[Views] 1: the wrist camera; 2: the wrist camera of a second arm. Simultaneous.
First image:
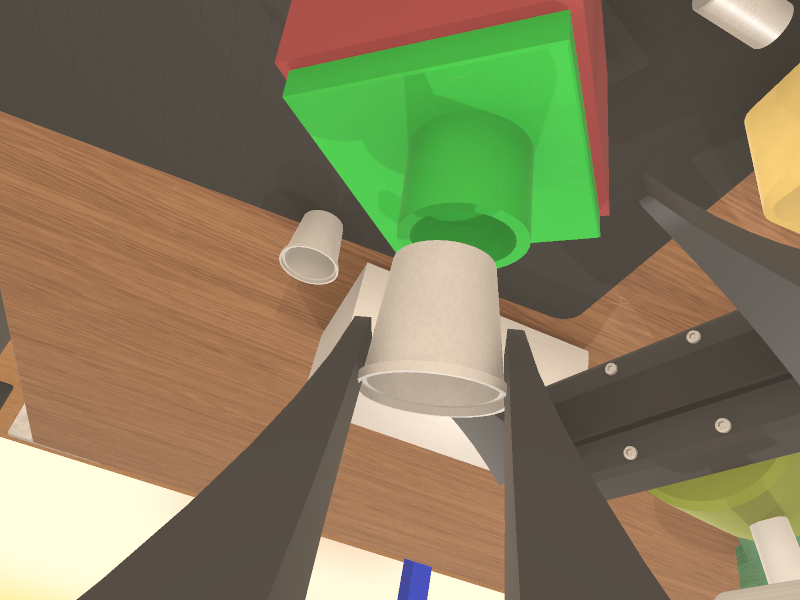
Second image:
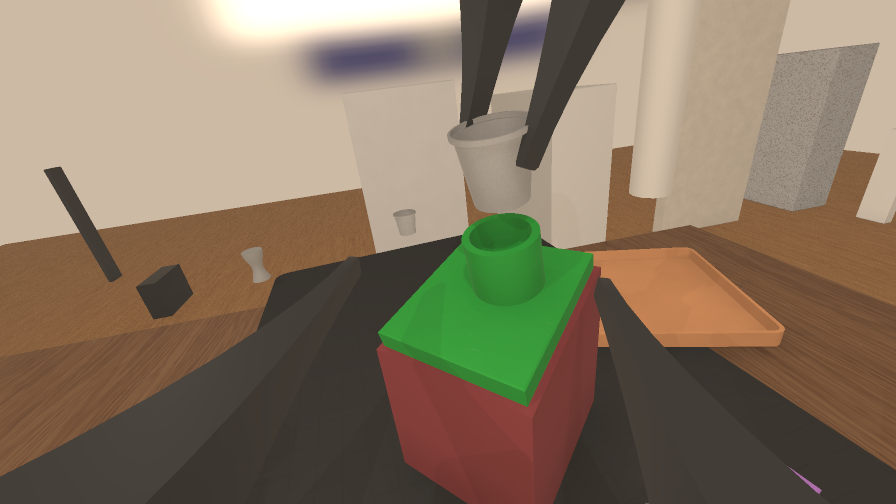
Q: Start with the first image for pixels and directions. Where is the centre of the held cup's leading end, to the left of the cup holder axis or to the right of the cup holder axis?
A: Left
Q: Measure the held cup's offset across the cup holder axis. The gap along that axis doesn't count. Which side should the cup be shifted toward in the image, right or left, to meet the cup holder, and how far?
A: Right, 3.7 mm
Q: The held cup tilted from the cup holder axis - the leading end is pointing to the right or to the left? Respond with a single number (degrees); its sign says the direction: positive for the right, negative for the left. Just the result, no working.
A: 0
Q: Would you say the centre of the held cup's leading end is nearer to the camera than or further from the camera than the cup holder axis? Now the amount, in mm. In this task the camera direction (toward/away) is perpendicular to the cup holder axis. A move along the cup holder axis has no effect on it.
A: Nearer, 7.3 mm
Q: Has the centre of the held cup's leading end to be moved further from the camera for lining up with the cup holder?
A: Yes
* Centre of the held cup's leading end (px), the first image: (444, 266)
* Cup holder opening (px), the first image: (462, 240)
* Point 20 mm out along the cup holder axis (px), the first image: (456, 315)
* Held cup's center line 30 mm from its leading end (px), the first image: (431, 395)
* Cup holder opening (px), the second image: (499, 232)
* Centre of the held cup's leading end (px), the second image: (502, 198)
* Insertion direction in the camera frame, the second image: [0.22, 0.81, 0.54]
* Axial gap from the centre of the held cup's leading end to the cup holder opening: 11.5 mm
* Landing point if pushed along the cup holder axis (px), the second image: (505, 222)
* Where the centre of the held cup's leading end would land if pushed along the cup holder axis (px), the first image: (448, 223)
